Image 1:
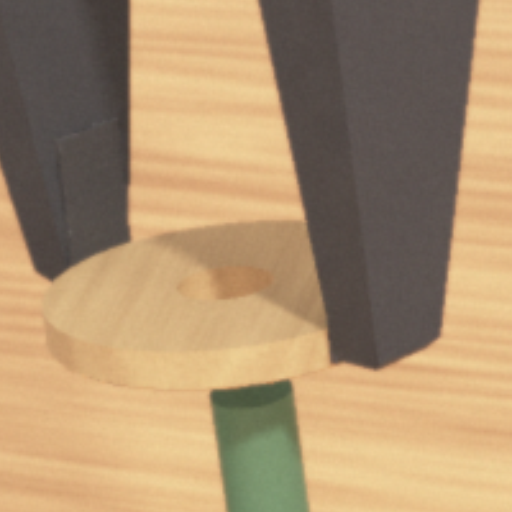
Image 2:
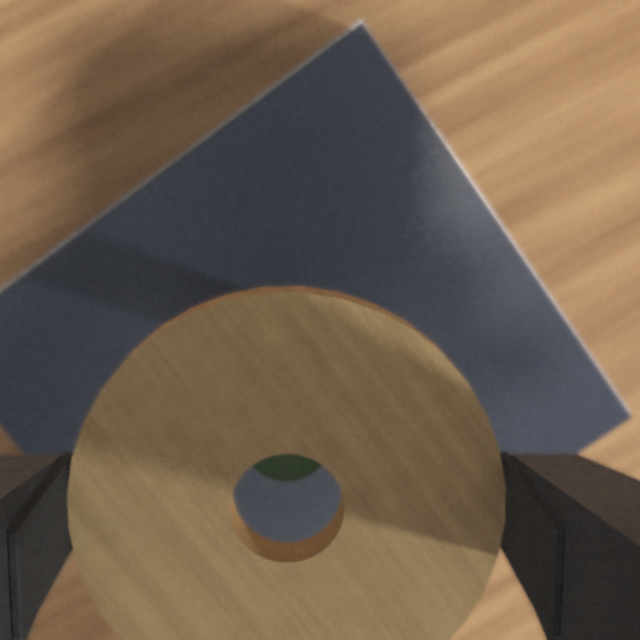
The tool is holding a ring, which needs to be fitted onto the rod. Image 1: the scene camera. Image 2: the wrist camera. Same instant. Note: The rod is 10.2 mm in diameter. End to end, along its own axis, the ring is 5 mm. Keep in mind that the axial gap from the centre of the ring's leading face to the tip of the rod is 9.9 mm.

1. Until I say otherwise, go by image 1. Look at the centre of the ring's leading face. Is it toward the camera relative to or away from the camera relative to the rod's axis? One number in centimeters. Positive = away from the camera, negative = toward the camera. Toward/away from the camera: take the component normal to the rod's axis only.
-0.13

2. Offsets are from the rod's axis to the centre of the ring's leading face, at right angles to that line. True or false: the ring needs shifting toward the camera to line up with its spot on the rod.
False

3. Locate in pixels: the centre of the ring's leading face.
[229, 321]

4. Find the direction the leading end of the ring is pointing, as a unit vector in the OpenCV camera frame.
[0.16, 0.91, 0.39]

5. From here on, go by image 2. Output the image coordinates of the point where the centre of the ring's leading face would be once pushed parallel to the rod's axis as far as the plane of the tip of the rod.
[287, 455]

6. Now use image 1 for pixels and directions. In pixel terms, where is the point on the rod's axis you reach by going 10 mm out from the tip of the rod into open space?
[240, 314]

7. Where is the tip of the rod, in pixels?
[251, 390]

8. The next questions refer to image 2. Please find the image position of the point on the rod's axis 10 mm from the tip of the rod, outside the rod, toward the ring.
[286, 474]

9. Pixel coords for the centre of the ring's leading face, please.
[287, 491]

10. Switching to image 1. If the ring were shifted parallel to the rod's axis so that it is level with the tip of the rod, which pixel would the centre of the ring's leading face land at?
[240, 396]

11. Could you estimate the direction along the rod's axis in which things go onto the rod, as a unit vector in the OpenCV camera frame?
[0.19, 0.89, 0.42]

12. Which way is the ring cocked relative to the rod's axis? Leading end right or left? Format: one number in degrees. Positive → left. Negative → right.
2

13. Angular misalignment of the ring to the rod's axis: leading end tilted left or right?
left

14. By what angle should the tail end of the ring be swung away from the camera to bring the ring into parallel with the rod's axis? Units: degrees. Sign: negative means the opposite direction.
-2

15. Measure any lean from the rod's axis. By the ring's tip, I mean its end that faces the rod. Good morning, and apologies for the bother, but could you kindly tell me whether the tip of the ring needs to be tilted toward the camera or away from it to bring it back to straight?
Away

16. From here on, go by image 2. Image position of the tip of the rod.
[286, 440]

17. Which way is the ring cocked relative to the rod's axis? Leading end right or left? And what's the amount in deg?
0°

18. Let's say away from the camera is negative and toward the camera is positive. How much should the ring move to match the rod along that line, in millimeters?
+1.9 mm

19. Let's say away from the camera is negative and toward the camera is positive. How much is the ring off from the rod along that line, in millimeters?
-1.9 mm
